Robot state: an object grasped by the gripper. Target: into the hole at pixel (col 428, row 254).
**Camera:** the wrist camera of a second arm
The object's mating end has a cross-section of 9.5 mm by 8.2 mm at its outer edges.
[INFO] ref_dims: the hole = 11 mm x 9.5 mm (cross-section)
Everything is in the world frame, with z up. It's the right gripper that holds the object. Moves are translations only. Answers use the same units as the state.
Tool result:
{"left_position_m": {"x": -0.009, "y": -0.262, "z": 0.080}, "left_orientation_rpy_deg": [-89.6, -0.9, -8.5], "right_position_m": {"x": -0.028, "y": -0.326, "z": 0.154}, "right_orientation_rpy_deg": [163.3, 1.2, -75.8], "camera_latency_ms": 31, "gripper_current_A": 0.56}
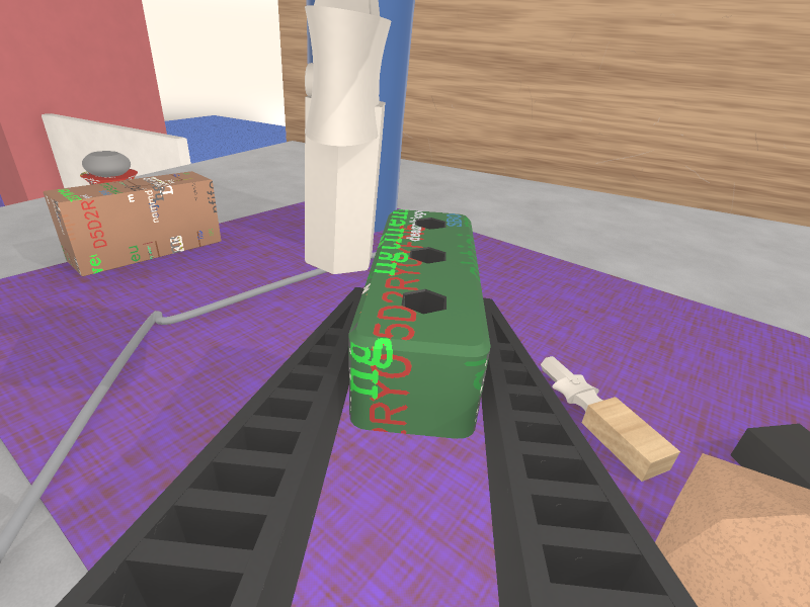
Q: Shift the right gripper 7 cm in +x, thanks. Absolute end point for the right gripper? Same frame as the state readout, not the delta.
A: {"x": 0.042, "y": -0.326, "z": 0.154}
